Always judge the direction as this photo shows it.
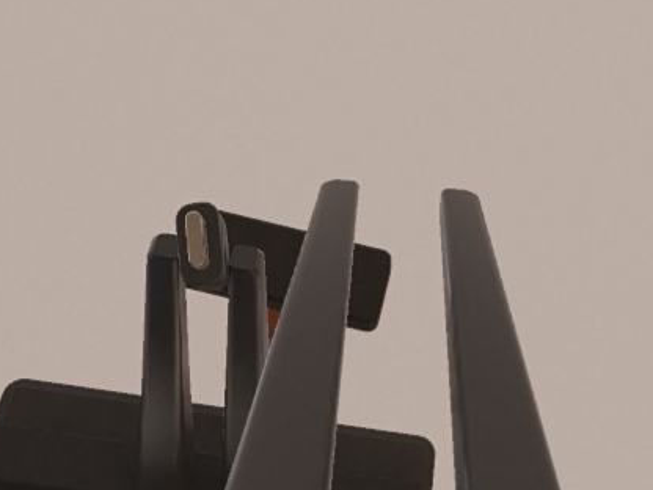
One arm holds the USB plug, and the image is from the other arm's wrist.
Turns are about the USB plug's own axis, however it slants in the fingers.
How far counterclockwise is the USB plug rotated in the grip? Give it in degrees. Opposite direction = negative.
18
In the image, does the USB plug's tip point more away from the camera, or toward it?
Toward
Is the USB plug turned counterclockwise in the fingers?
Yes
